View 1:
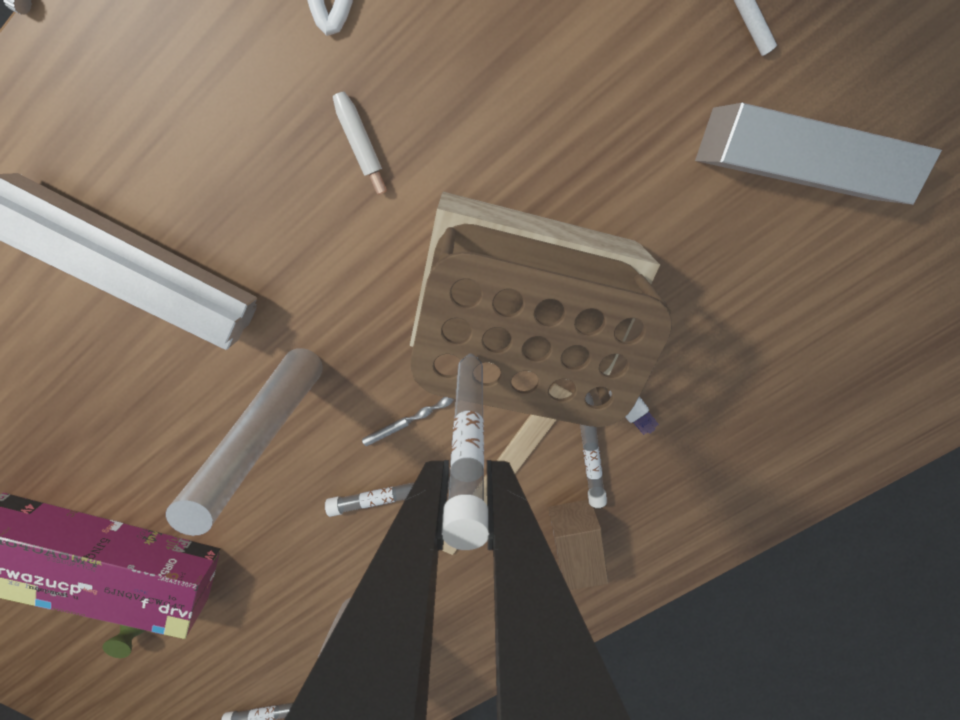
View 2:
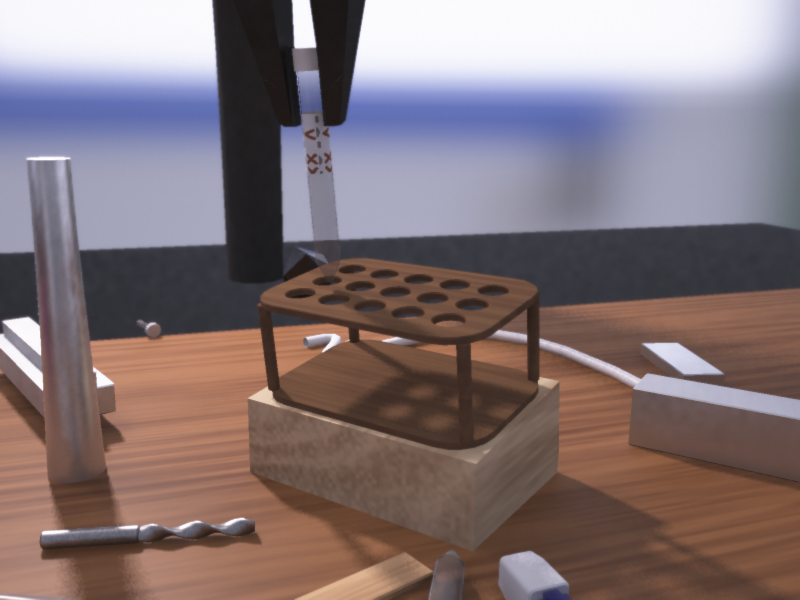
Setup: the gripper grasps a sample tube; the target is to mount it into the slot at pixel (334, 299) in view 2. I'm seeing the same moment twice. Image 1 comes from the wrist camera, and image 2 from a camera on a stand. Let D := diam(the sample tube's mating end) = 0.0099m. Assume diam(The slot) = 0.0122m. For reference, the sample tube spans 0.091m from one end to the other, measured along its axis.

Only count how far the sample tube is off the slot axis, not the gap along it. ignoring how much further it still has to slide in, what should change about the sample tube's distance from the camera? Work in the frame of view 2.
make it closer

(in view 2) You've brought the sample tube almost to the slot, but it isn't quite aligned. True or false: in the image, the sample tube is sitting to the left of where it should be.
True
